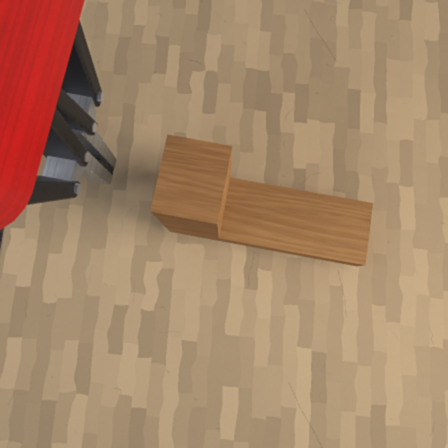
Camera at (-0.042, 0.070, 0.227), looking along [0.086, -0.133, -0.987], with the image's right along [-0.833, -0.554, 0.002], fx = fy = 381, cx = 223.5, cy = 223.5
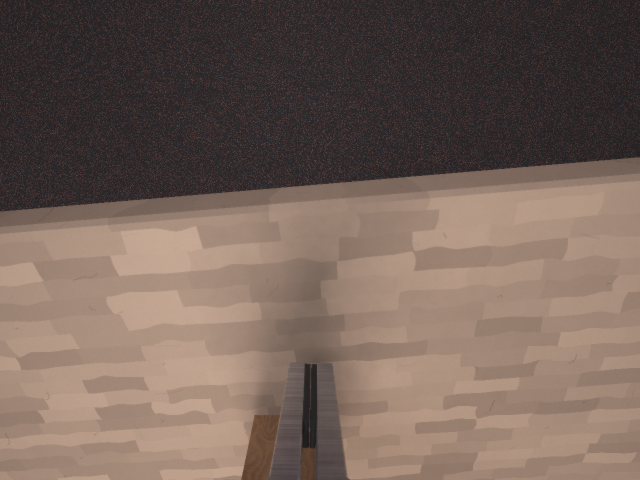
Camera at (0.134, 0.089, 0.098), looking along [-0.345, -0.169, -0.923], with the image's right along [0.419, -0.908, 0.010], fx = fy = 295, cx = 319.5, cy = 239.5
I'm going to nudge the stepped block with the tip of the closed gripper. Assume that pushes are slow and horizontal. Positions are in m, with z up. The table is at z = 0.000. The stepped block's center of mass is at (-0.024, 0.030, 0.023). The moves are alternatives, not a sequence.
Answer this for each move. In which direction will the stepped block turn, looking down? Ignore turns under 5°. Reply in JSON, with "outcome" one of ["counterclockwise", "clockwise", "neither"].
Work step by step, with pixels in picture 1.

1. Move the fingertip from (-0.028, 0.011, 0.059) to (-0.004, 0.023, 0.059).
Center of mass: (235, 206)
Path: (269, 160) to (212, 153)
Looking along the push, its line passes 0.016 m right of the center of mass.
Pushing on the right turns it counterclockwise.
Answer: {"outcome": "counterclockwise"}

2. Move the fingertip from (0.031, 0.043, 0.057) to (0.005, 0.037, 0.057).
Center of mass: (235, 206)
Path: (125, 149) to (179, 168)
Looking along the push, its line passes 0.001 m left of the center of mass.
That leaves almost no lever to turn it.
Answer: {"outcome": "neither"}

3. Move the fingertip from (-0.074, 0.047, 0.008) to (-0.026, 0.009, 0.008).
Center of mass: (235, 206)
Path: (292, 283) to (258, 184)
Looking along the push, its line passes 0.018 m right of the center of mass.
Pushing on the right turns it counterclockwise.
Answer: {"outcome": "counterclockwise"}

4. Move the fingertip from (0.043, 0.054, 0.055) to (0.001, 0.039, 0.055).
Center of mass: (235, 206)
Path: (91, 156) to (182, 178)
The line of the push goes through the center of mass.
That leaves almost no lever to turn it.
Answer: {"outcome": "neither"}

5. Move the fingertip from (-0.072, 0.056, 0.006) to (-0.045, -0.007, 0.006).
Center of mass: (235, 206)
Path: (280, 295) to (299, 179)
Looking along the push, its line passes 0.034 m right of the center of mass.
Pushing on the right turns it counterclockwise.
Answer: {"outcome": "counterclockwise"}

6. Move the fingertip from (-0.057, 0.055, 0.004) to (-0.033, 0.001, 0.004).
Center of mass: (235, 206)
Path: (258, 278) to (275, 181)
Looking along the push, its line passes 0.020 m right of the center of mass.
Pushing on the right turns it counterclockwise.
Answer: {"outcome": "counterclockwise"}
